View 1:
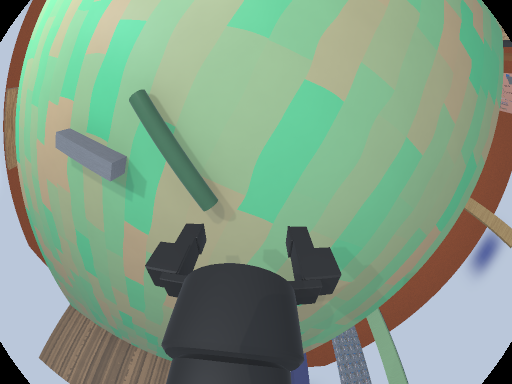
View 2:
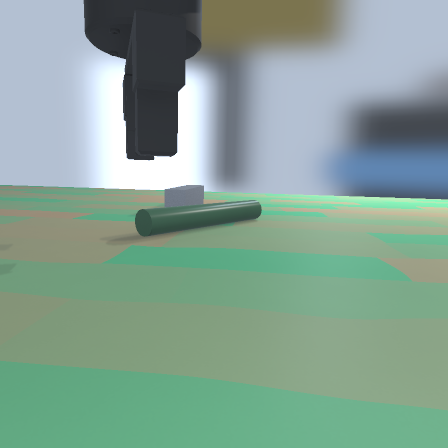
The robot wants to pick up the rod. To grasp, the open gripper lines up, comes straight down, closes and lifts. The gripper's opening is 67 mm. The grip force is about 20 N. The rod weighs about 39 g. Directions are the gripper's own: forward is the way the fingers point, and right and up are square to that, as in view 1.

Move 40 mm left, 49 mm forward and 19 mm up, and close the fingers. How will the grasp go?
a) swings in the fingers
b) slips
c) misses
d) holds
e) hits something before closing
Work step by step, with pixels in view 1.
Open fingertips: (179, 187) and (241, 188)
Their height above the table: 6 mm
Way in: clear.
The fingers overlap it by 14 mm from their tips.
Width at the pads: 34 mm
Once gripped, the pads press on it head-on.
Weight: about 39 g
Center of mass: (170, 149), 49 mm horizontally from the middle of where it's gripped
The pads can hold that.
Answer: d

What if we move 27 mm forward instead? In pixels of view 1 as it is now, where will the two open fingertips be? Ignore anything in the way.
(212, 215) and (283, 217)

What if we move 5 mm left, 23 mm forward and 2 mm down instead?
(206, 218) and (277, 220)

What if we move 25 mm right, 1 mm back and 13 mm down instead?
(236, 246) and (313, 246)

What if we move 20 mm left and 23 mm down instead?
(188, 250) and (260, 255)

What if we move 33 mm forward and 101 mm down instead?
(223, 278) and (275, 280)

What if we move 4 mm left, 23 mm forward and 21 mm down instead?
(210, 235) and (278, 237)

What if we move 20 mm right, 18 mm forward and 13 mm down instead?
(232, 233) and (303, 233)

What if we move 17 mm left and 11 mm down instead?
(189, 241) and (265, 244)
